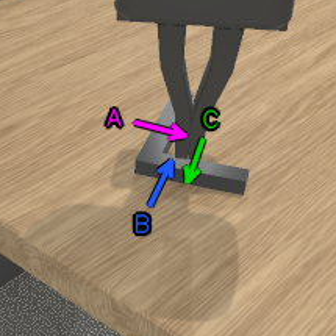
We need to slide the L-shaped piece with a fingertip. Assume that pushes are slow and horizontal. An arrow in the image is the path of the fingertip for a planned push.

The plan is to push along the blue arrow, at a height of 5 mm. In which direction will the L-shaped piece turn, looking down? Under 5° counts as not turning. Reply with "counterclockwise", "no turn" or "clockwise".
no turn
